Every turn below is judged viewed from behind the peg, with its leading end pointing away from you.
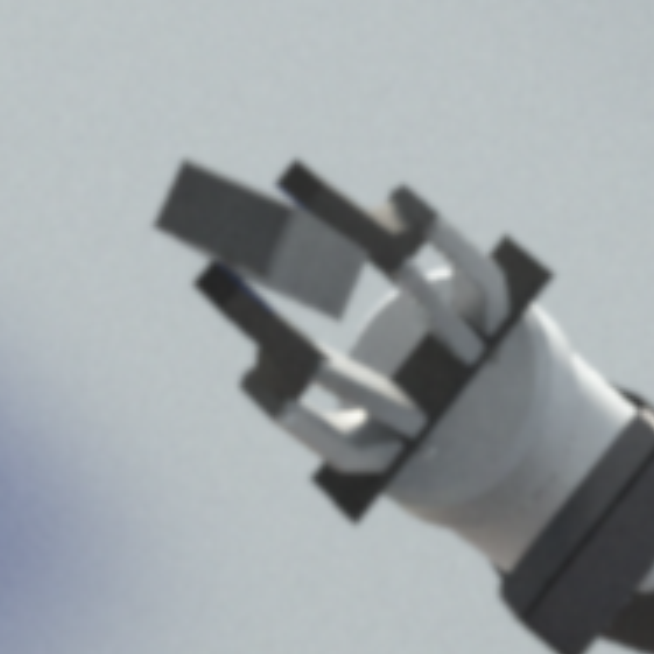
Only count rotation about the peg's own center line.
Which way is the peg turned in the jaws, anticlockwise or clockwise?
Clockwise
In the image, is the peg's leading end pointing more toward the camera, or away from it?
Toward
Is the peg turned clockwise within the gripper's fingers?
Yes
